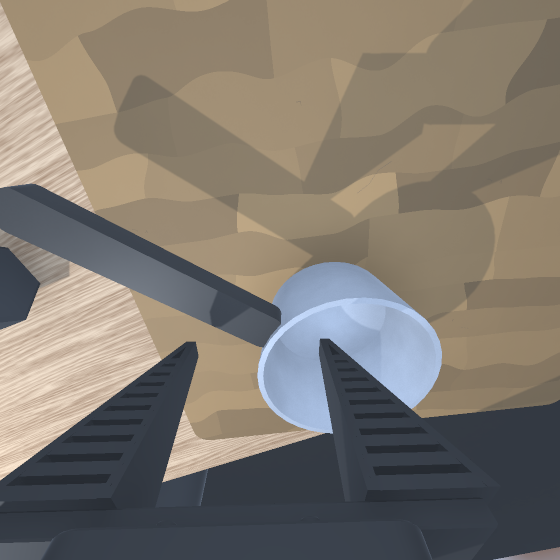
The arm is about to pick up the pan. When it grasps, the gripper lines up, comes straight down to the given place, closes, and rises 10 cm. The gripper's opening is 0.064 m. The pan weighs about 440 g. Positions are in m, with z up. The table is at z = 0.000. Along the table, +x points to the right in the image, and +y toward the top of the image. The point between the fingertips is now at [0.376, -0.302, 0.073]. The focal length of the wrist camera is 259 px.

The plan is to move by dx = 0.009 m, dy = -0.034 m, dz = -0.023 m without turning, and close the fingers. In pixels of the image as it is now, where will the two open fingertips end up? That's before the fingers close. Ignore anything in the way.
[227, 364] and [324, 362]

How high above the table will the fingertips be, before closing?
0.050 m

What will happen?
It's held firmly, and lifts cleanly.

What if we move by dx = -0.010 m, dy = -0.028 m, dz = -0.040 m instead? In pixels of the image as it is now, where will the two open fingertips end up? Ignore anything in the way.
[204, 340] and [294, 338]

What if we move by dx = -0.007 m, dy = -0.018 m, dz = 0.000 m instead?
[188, 374] and [304, 371]
